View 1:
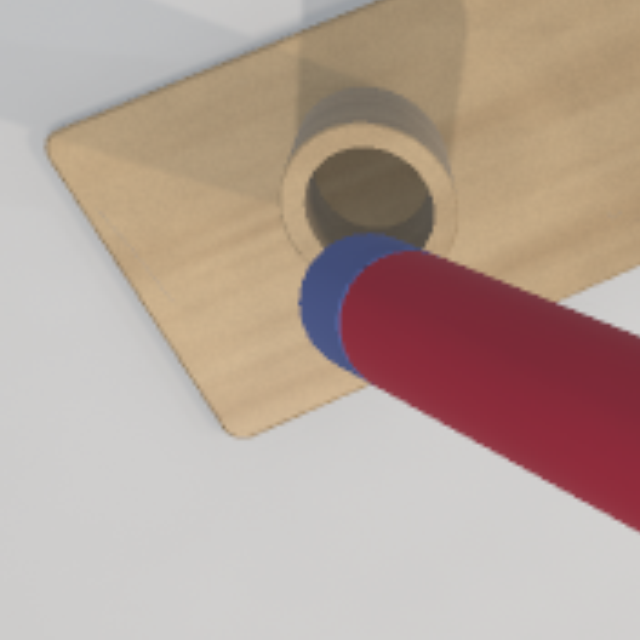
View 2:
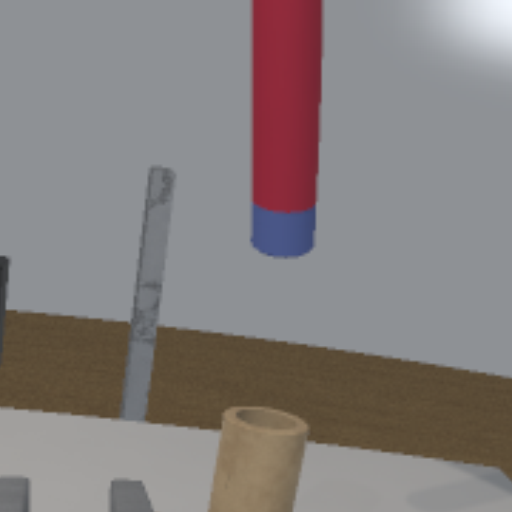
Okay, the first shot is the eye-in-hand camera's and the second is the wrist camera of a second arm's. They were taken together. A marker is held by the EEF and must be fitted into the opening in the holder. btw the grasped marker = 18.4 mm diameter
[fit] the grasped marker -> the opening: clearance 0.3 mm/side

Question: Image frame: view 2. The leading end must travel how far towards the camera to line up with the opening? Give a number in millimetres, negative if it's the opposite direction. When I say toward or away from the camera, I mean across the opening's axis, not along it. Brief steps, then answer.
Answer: Leading end at [282, 245], opening at [266, 419]
Gap along the axis ≈ 52.5 mm
Pushed straight in, it lands at [255, 416]
Its miss has a component of 1.0 px farther from the camera
Scale that way ≈ 0.89 px/mm
Offset = 1.0 / 0.89 = 1.1 mm
=> 1.1
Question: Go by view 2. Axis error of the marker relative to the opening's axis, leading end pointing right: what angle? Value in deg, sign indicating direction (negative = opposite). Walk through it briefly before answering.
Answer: Leading end at [282, 245]
50 mm back along its center line: [286, 81]
If it were straight, that would be at [305, 76]
The difference has a component of 17.4 px left
At about 3.66 px/mm, that's 17.4 / 3.66 = 4.8 mm
Its back end leans asin(4.8 / 50) = 6° that way, so its leading end points right
=> 6
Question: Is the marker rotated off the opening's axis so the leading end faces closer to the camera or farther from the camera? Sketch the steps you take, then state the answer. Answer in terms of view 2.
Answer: If it were straight, the marker would be seen about 85° from end-on
It's seen about 64° from end-on
Its back end leans 85 - 64 = 21° closer to the camera, so its leading end points farther from the camera
=> farther
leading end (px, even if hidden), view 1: [368, 302]
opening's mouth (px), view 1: [370, 209]
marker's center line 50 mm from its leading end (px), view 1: [542, 385]
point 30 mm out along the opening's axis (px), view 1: [368, 243]
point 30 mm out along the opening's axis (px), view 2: [282, 322]
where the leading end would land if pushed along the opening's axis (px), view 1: [371, 233]
